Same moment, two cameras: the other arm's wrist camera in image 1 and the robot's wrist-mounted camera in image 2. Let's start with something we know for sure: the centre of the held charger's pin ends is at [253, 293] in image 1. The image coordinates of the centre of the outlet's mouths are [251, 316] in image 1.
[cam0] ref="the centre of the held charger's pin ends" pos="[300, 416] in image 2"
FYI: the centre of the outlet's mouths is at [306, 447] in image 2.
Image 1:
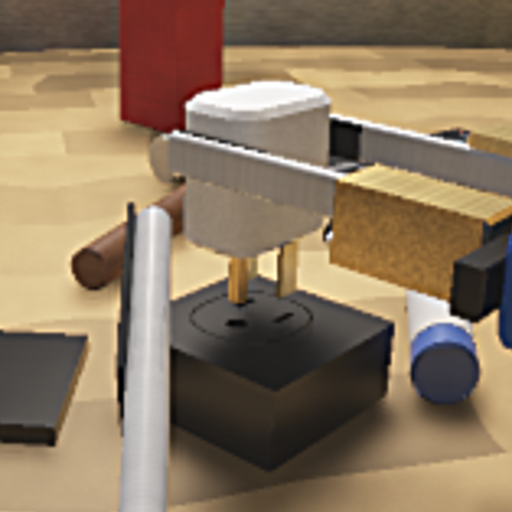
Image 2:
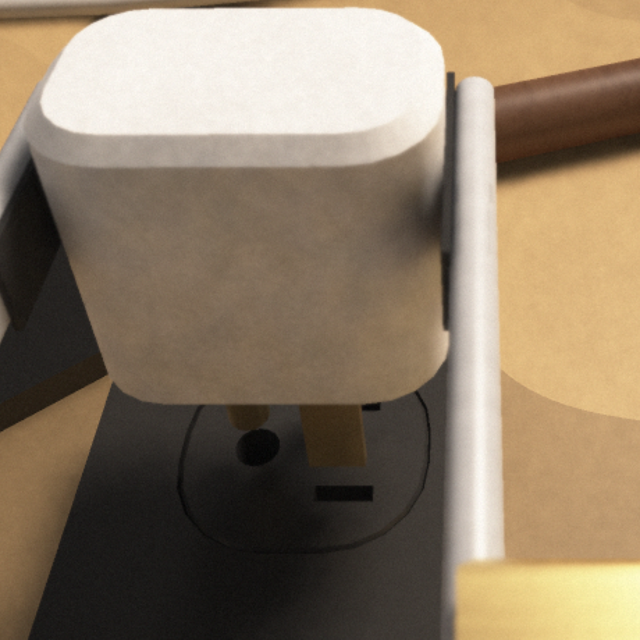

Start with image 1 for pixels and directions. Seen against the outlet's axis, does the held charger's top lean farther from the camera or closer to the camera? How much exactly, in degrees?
0.1° closer

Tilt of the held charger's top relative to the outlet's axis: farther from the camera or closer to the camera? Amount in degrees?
0.1° closer

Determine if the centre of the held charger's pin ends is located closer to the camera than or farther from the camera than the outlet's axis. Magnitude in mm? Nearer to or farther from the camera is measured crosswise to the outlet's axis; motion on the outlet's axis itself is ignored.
0 mm

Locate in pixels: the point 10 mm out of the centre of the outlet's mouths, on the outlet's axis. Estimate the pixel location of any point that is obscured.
[253, 279]

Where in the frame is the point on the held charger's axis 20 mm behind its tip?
[256, 217]

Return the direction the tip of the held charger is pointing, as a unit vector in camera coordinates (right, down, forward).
[-0.01, 0.93, 0.38]

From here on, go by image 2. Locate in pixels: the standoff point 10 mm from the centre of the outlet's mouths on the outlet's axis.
[297, 395]

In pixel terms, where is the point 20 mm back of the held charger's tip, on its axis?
[279, 299]

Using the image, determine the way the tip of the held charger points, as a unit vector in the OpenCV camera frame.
[0.01, 0.78, 0.63]

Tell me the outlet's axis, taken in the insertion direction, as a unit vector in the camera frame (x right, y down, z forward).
[0.01, 0.78, 0.63]

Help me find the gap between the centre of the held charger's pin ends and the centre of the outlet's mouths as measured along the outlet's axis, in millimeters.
6

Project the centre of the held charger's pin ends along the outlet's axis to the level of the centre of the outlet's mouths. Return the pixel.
[305, 448]

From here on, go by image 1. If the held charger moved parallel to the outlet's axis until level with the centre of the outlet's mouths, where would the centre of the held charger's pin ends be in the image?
[252, 316]

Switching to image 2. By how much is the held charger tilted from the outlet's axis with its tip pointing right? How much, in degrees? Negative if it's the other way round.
0.1
